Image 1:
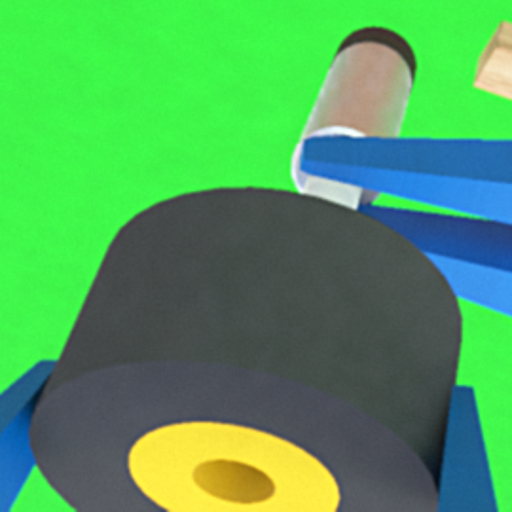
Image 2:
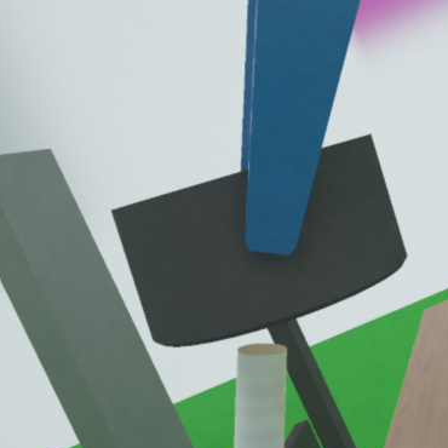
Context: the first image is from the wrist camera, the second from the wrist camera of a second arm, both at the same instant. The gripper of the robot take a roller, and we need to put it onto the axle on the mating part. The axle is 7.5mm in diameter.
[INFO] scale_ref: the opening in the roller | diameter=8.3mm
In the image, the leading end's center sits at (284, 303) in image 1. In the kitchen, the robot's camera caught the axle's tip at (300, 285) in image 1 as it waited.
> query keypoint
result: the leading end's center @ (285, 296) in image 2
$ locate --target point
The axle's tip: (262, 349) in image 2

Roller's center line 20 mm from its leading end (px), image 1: (235, 475)
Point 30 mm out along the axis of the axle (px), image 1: (235, 474)
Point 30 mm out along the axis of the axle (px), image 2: (268, 155)
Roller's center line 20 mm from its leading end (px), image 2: (247, 174)
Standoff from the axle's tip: 8 mm
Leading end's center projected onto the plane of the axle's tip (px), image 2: (283, 348)
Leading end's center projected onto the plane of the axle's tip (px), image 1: (299, 261)
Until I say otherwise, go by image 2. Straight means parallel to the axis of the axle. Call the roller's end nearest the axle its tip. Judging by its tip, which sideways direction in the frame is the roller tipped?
Right
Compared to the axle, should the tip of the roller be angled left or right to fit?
Left.
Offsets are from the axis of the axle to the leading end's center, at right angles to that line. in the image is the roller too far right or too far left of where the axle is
too far right
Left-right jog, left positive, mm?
3 mm
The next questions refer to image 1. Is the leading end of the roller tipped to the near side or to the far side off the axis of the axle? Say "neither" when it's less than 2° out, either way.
Near side
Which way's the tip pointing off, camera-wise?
Toward the camera.
